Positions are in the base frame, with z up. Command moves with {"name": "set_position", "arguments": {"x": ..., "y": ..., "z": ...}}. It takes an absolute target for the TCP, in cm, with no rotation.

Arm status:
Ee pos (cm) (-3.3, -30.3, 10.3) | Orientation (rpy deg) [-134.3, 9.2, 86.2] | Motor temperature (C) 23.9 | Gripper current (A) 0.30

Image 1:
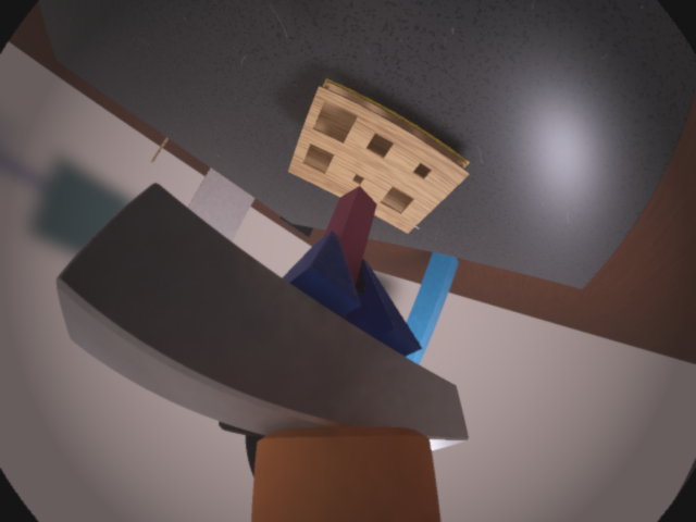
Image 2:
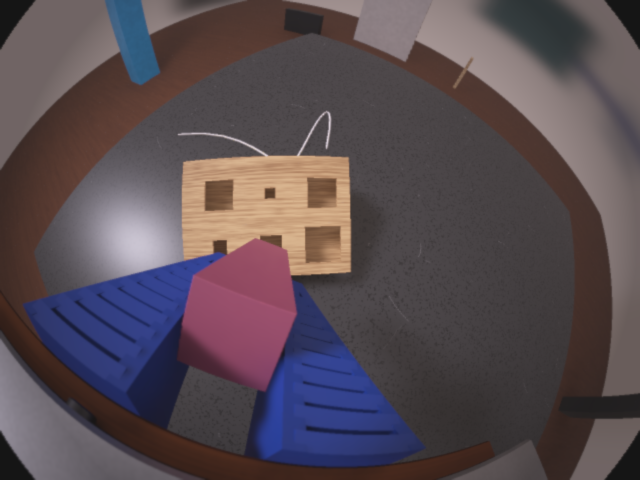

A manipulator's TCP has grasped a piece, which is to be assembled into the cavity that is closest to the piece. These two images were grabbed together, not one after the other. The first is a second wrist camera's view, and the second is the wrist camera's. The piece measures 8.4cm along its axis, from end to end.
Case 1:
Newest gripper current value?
0.30 A
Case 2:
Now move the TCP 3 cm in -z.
{"name": "set_position", "arguments": {"x": -3.3, "y": -30.3, "z": 7.3}}
